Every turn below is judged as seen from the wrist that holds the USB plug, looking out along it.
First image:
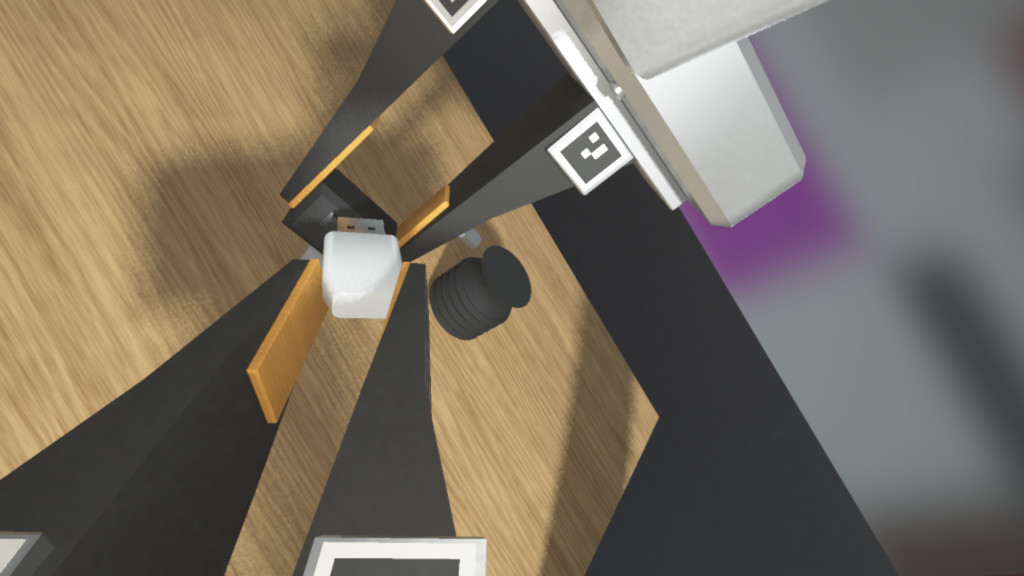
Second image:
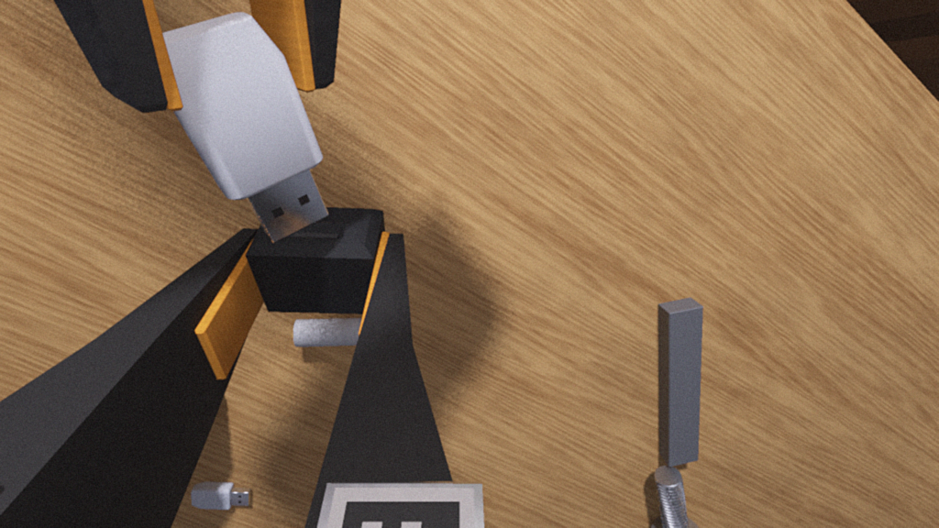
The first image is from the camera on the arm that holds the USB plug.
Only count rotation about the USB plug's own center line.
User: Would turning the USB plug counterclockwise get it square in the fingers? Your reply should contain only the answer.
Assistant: Yes
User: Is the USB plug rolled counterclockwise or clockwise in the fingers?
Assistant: Clockwise
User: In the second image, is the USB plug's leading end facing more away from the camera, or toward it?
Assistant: Away
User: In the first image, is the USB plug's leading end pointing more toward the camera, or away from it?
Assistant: Away
